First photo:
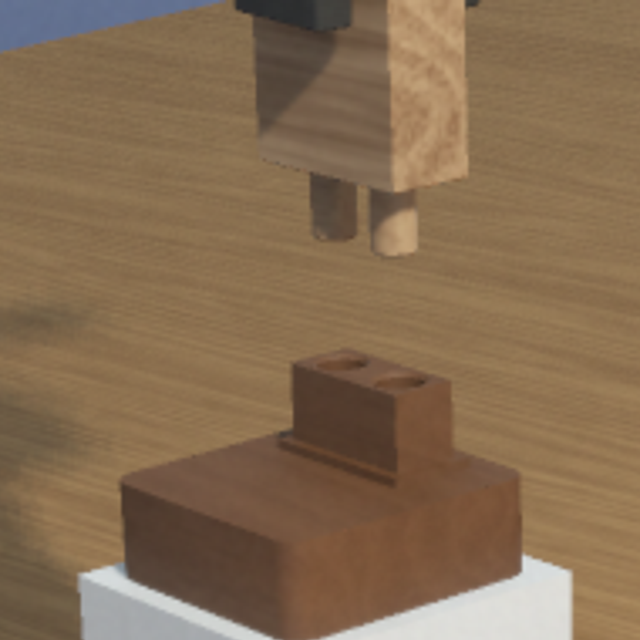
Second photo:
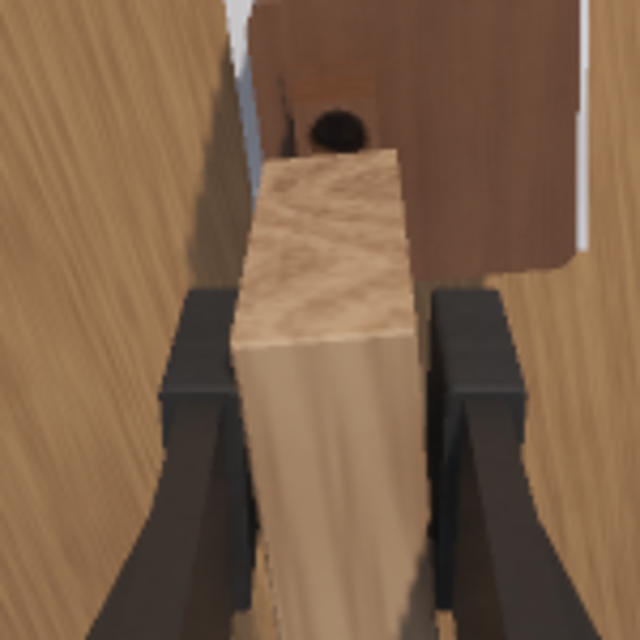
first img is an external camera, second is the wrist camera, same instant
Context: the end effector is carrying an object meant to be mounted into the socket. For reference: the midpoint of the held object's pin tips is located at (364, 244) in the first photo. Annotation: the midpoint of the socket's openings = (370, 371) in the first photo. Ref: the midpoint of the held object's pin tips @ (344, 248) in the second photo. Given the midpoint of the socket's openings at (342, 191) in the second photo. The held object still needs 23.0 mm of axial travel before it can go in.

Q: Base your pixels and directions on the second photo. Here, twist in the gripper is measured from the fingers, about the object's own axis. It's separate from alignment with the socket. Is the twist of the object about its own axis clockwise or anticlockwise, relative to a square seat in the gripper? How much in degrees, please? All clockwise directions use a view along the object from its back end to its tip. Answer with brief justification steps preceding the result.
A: Across its tip, its midline runs from (316, 250) to (372, 245)
Square in the fingers, that would run from (316, 248) to (372, 248)
So it's rolled about 6° anticlockwise
So: 6° anticlockwise
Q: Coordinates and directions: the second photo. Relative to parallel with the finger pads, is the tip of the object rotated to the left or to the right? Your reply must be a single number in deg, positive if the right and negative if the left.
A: 0
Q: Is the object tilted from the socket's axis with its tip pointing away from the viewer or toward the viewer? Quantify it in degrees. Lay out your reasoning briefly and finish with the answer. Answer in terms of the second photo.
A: Tip at (344, 248)
50 mm back along its center line: (343, 436)
If it were straight, that would be at (344, 436)
The difference has a component of 0.1 px away from the viewer
At about 8.0 px/mm, that's 0.1 / 8.0 = 0.0 mm
Its back end leans asin(0.0 / 50) = 0° that way
So: 0°
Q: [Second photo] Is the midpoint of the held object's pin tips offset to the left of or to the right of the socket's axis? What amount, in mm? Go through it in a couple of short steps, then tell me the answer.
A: Tip at (344, 248), socket at (342, 191)
Gap along the axis ≈ 23.0 mm
Pushed straight in, it lands at (344, 191)
Its miss has a component of 1.7 px to the right
Scale that way ≈ 6.24 px/mm
Offset = 1.7 / 6.24 = 0.3 mm
So: 0.3 mm right
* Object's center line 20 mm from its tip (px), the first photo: (360, 131)
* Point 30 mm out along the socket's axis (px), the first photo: (364, 205)
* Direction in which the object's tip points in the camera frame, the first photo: [0.03, 0.92, 0.39]
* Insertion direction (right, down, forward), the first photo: [0.03, 0.92, 0.39]
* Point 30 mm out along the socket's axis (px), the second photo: (342, 268)
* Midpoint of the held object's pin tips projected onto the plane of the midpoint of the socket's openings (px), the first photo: (369, 371)
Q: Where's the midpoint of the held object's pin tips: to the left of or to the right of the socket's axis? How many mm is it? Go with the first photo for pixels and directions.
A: 0.2 mm left
